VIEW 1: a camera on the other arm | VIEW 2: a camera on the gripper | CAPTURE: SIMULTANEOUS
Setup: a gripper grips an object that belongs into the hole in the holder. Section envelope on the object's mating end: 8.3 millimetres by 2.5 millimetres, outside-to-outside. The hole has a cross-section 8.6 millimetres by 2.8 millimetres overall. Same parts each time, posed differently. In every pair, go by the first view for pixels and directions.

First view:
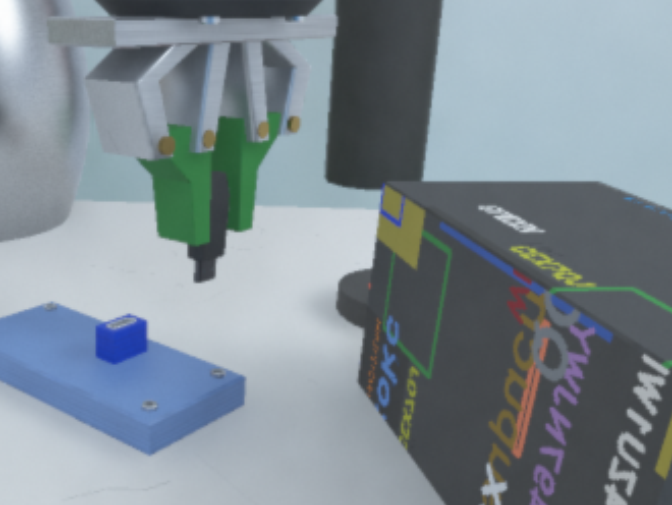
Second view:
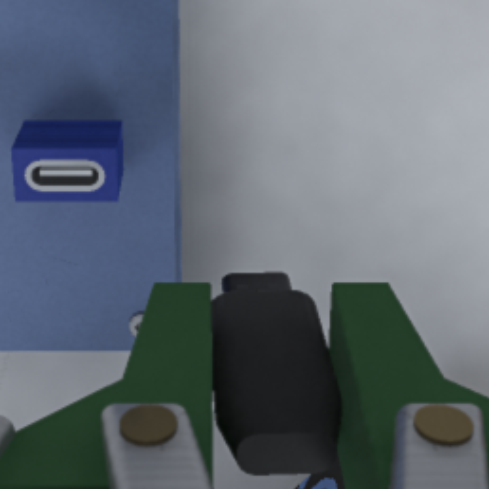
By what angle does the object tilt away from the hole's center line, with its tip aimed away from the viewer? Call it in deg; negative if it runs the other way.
-1.8
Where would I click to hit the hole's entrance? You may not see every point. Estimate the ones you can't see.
(121, 323)
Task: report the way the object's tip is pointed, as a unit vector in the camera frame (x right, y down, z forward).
[-0.06, 0.91, 0.40]

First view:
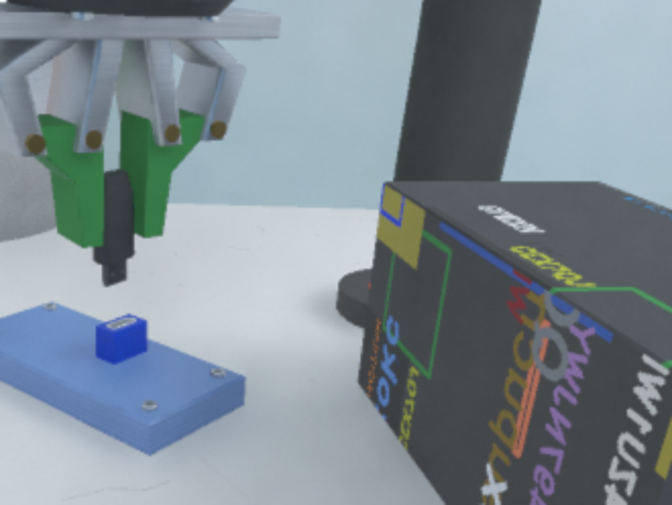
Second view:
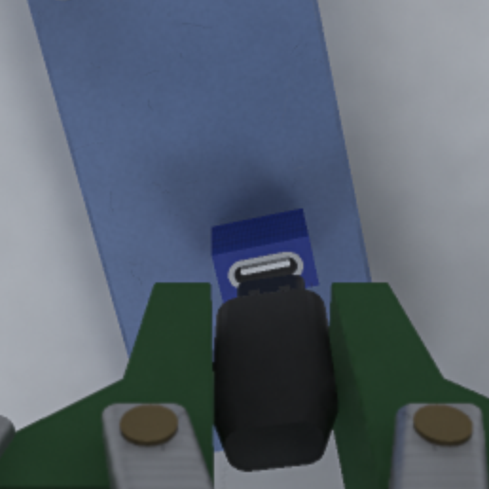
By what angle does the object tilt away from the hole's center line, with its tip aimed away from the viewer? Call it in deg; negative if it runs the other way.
2.7
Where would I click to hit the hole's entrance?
(121, 323)
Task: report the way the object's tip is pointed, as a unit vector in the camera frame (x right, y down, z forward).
[-0.01, 0.88, 0.48]

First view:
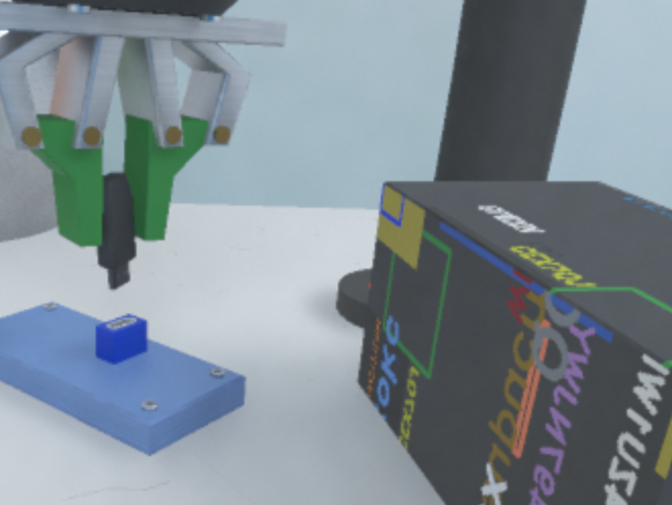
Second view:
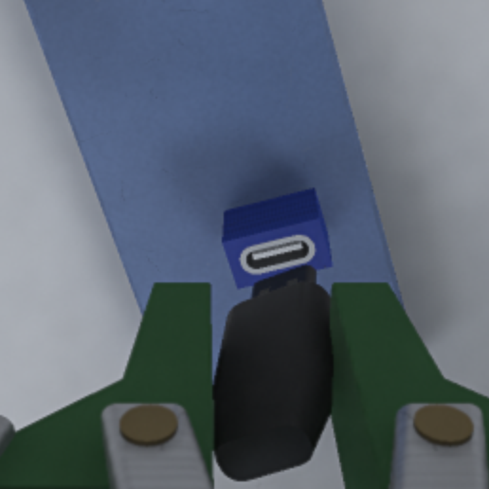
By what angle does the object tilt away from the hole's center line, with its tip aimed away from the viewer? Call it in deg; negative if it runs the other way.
3.6
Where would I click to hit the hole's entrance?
(121, 323)
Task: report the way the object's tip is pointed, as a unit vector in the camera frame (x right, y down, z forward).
[0.03, 0.87, 0.49]
